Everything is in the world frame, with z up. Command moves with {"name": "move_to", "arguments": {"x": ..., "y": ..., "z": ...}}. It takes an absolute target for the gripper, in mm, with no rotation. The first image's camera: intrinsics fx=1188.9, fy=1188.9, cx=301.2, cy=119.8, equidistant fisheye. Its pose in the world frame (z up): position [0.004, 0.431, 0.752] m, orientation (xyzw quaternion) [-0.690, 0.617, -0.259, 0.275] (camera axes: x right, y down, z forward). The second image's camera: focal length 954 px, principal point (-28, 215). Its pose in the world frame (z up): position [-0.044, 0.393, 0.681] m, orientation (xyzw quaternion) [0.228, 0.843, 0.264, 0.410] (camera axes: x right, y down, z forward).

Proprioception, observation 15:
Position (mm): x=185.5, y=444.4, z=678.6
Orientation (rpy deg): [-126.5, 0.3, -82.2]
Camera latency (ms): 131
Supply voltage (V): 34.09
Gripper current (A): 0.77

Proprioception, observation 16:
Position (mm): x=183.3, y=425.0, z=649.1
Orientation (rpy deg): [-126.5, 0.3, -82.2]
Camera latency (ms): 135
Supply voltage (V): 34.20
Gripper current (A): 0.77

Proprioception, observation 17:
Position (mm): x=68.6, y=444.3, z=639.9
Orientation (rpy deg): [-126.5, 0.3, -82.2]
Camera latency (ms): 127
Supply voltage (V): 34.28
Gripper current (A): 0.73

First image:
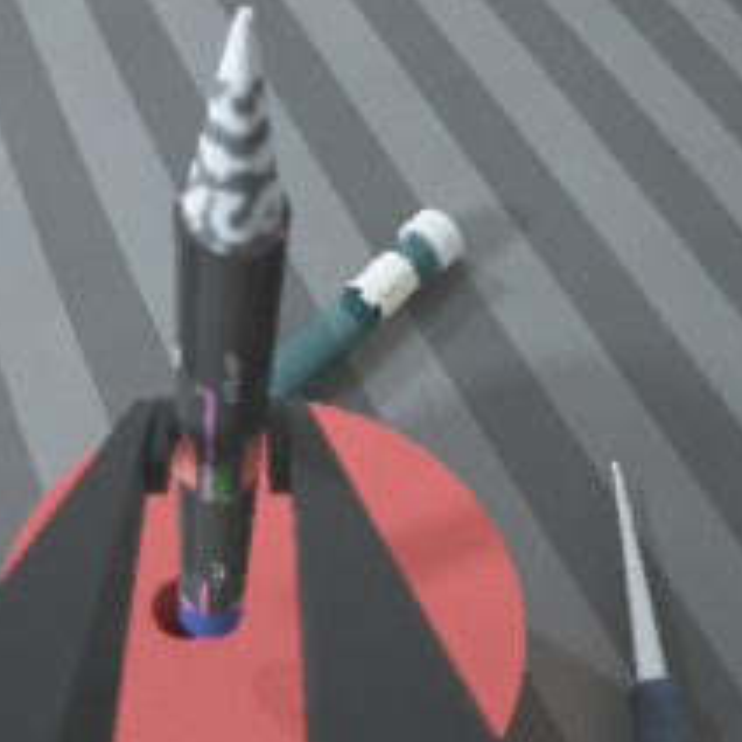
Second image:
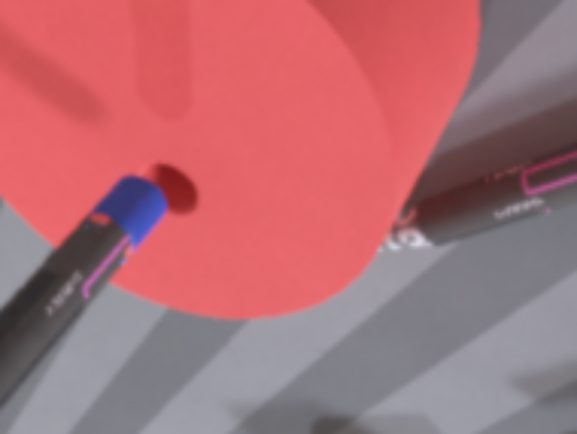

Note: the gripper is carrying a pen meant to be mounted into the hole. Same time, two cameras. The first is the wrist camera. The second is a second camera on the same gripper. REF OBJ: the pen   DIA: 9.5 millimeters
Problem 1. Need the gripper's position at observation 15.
x=185.5, y=444.4, z=678.6
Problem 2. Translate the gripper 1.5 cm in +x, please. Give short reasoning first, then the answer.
Now at x=68.6, y=444.3, z=639.9
Move by x=15.0, y=0.0, z=0.0
x: 68.6 + 15.0 = 83.6
y: 444.3 + 0.0 = 444.3
z: 639.9 + 0.0 = 639.9
Final answer: {"name": "move_to", "arguments": {"x": 83.6, "y": 444.3, "z": 639.9}}
